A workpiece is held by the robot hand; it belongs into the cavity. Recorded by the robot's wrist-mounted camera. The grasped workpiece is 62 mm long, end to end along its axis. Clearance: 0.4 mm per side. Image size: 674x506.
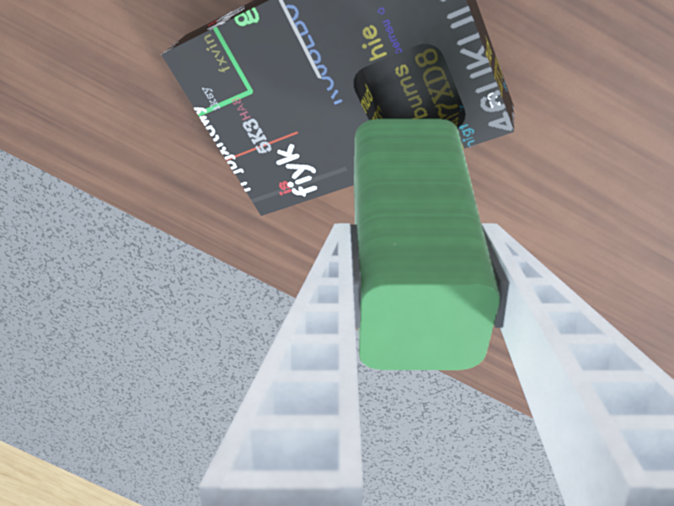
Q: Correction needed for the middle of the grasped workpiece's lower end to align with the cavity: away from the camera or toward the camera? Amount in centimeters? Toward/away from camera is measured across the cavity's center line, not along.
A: Toward, 0.76 cm
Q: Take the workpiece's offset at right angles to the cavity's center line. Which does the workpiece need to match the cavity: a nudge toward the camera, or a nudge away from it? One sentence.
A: It needs a nudge toward the camera.
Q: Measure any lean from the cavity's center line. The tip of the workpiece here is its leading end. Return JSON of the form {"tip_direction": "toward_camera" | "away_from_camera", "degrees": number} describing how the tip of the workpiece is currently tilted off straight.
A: {"tip_direction": "toward_camera", "degrees": 4}
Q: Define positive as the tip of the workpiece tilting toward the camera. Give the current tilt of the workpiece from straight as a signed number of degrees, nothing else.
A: 4
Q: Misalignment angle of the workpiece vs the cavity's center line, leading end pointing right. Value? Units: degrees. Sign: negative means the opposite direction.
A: -13
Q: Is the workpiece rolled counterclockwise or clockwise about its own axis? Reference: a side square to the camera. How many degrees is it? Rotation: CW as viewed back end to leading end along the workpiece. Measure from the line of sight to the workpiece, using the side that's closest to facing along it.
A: Clockwise, 10°
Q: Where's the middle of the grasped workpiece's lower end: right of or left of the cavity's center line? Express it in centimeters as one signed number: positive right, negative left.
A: 0.38
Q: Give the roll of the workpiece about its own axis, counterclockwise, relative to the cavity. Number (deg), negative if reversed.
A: -27
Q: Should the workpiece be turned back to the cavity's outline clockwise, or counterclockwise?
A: counterclockwise
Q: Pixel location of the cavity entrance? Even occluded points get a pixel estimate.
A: (409, 99)
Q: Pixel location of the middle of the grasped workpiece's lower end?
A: (404, 162)
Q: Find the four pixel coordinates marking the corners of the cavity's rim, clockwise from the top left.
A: (346, 74), (436, 37), (471, 125), (385, 154)
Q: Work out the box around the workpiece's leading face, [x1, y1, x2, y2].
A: [353, 119, 461, 201]
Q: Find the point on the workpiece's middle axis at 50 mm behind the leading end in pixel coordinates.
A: (420, 289)
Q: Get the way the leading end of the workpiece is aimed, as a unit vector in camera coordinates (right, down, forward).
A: [0.00, -0.69, 0.73]
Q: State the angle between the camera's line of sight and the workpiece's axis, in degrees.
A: 36°
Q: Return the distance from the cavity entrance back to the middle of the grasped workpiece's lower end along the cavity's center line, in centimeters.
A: 2.54 cm
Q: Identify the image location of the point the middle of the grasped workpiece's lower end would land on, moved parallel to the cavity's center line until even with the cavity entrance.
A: (414, 124)
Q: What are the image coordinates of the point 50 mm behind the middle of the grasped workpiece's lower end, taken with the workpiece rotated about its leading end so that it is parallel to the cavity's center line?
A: (376, 267)
